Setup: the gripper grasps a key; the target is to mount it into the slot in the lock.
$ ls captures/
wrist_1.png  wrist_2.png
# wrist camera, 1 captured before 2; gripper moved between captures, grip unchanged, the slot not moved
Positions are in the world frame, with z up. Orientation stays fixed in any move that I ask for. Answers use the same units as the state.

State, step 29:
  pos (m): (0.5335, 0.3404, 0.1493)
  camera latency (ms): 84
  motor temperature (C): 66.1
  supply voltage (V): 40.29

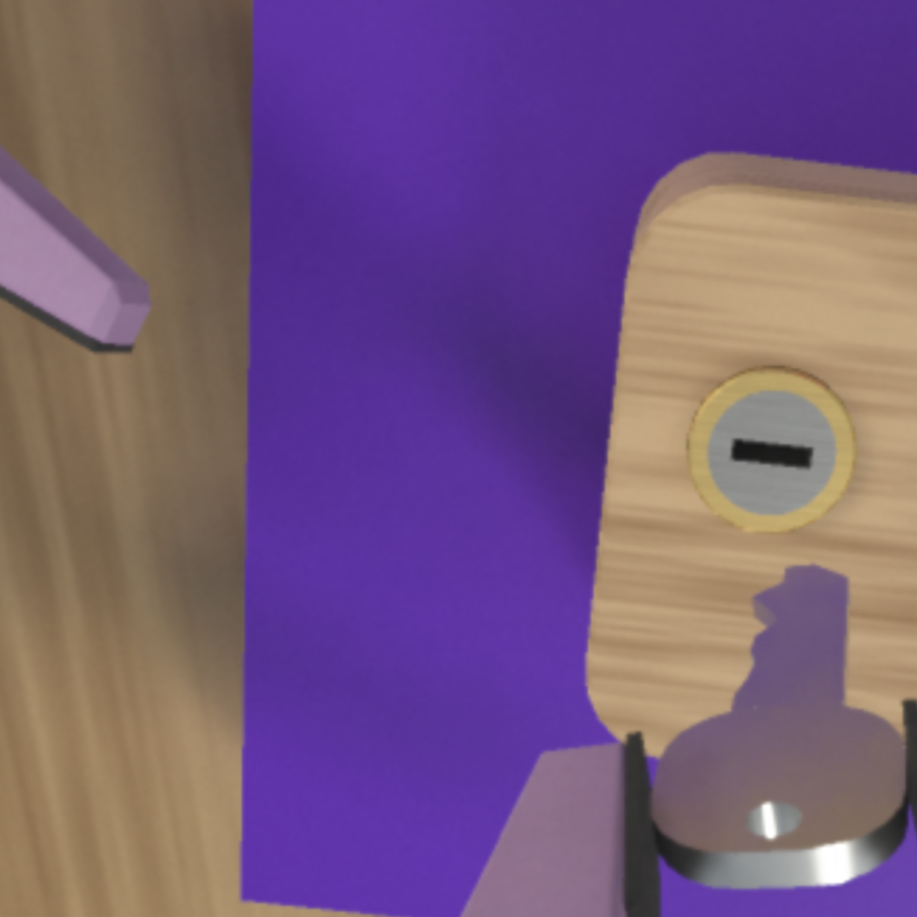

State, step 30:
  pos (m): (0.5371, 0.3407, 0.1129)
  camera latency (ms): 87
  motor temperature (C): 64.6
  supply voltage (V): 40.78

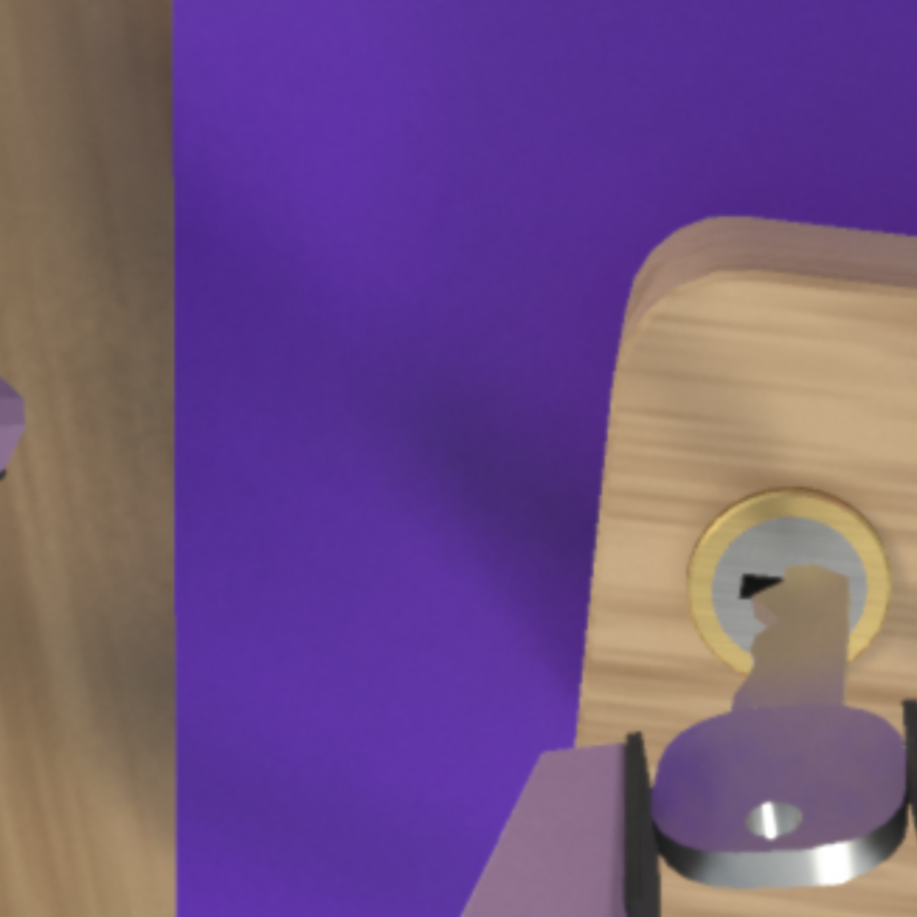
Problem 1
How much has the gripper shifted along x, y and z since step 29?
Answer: (0.0036, 0.0003, -0.0364)
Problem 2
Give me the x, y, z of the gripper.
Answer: (0.5371, 0.3407, 0.1129)
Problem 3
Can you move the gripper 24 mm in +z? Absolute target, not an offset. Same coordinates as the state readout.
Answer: (0.5371, 0.3407, 0.1369)
